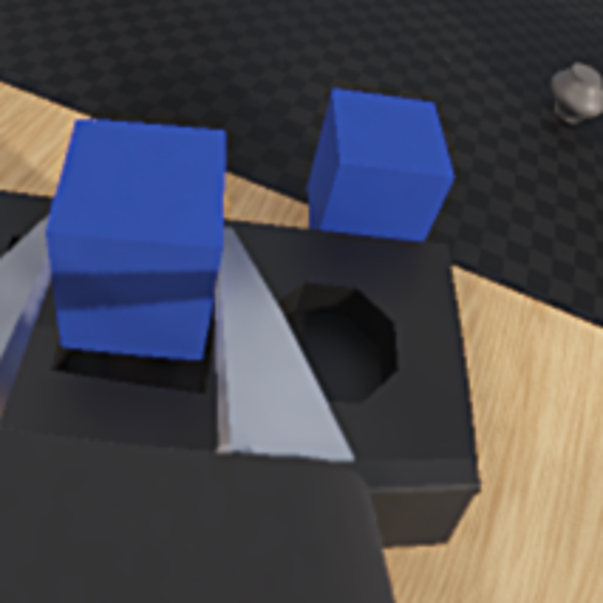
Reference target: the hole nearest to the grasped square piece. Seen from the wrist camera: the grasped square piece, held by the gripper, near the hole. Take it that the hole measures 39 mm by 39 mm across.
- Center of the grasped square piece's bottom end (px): (137, 296)
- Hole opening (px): (140, 317)
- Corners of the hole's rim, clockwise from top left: (86, 253), (217, 270), (203, 389), (54, 367)
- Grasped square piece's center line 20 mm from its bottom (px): (139, 250)
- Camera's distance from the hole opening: 17.8 cm
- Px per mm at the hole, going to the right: 3.6
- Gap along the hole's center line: 7.6 mm
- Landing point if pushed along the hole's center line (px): (138, 312)
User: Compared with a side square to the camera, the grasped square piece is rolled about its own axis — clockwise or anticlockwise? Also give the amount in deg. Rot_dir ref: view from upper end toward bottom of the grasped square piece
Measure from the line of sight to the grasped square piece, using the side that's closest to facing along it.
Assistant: Clockwise, 4 deg
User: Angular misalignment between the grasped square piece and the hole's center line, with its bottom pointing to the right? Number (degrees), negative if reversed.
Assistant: -1
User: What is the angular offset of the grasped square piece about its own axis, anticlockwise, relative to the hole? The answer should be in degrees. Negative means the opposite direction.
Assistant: 4
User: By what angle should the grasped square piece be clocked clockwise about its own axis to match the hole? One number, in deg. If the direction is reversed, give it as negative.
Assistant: 4
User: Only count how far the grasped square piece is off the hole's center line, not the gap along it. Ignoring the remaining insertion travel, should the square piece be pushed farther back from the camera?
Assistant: No.
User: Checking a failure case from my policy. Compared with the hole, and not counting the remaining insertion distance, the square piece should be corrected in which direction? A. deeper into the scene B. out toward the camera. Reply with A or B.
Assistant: B
